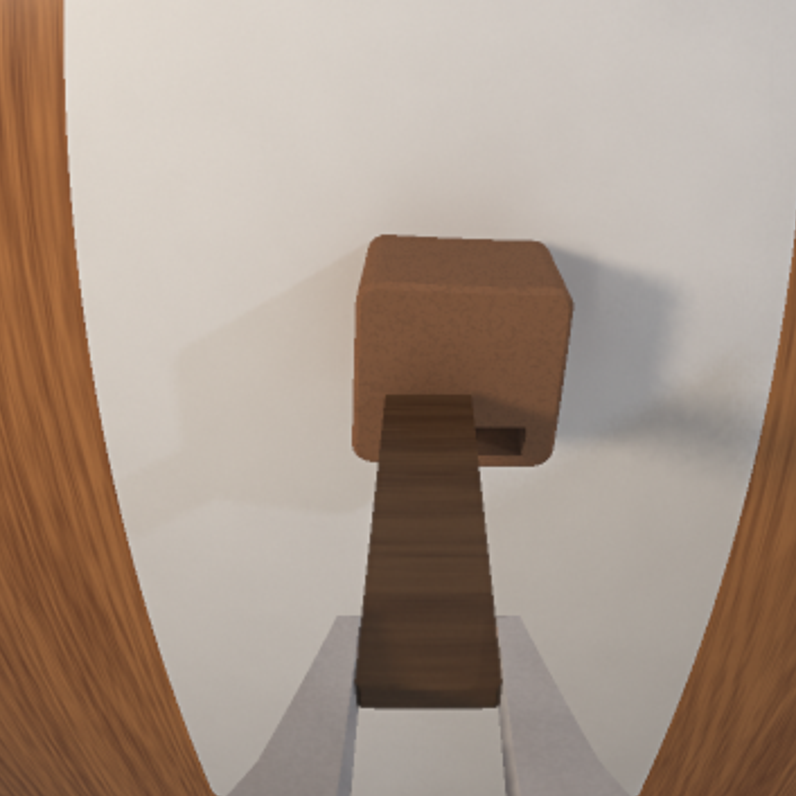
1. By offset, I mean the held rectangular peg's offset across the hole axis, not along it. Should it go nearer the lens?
No
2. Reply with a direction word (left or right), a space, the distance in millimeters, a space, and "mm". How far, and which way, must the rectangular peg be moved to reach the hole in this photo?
right 14.3 mm
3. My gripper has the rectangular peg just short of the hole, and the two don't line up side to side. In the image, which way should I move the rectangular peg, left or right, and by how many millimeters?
Right, 14.3 mm
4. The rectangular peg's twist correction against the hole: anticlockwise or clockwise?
The twist correction is clockwise.
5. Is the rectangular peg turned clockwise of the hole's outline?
No.
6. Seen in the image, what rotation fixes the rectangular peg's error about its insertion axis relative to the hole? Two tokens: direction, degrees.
clockwise 3.2
